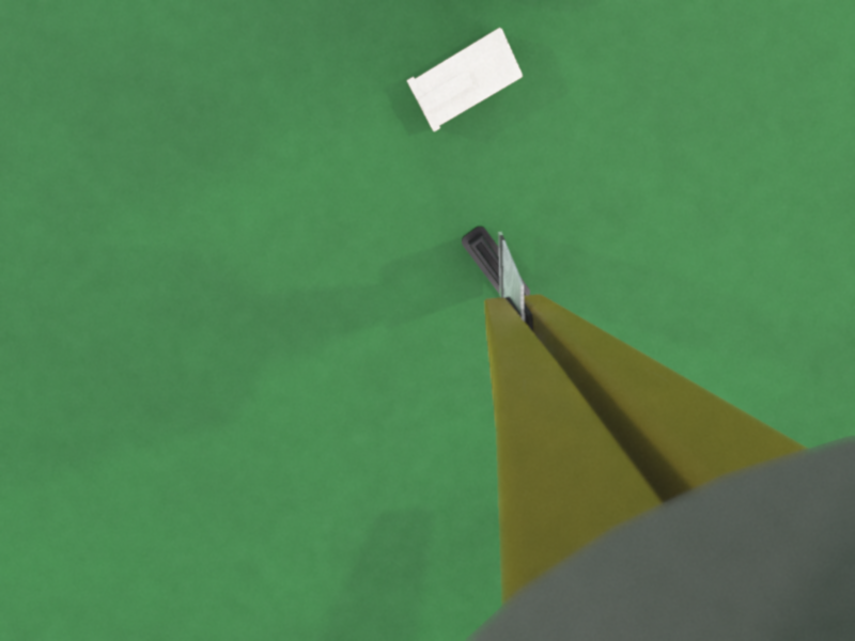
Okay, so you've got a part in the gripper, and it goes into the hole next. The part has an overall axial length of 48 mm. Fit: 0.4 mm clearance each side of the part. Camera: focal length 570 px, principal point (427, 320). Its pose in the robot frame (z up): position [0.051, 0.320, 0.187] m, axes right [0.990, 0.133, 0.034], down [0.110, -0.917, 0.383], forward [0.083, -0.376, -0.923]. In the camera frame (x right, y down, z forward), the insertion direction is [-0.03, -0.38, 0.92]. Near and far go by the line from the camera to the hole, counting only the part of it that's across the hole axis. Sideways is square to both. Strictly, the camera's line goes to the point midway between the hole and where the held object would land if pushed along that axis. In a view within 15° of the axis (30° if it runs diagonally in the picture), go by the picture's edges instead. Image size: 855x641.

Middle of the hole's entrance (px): (498, 272)
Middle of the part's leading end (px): (500, 265)
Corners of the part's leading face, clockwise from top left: (498, 231), (501, 231), (503, 297), (499, 298)
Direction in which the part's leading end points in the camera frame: [0.00, -0.41, 0.91]
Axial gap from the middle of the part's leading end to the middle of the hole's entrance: 2.4 mm
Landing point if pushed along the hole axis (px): (499, 263)
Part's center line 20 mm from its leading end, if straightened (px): (511, 285)

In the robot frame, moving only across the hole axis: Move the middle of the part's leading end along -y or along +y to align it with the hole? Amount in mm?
3.0 mm -y

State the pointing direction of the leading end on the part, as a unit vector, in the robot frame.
[0.03, 0.03, -1.00]

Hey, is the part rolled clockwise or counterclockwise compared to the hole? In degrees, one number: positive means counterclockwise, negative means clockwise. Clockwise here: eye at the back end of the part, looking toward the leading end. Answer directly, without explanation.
-32.7

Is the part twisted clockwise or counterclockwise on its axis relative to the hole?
Clockwise

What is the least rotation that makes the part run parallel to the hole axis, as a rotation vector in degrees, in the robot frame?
[-2, 2, 0]

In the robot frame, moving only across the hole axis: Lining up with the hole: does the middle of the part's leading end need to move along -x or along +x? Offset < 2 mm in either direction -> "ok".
ok

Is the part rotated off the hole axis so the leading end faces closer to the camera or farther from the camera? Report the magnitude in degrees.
0.4° closer

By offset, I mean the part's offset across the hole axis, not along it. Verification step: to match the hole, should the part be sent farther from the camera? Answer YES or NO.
YES
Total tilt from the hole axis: 2.7°
